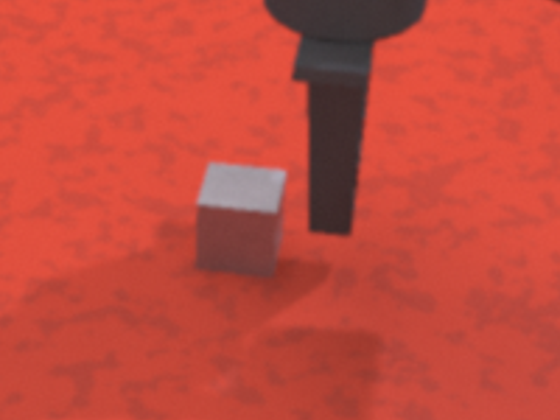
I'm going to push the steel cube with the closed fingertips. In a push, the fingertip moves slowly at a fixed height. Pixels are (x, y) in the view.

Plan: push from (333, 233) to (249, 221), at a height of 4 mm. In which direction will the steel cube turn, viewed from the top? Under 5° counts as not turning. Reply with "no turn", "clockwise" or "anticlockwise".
anticlockwise
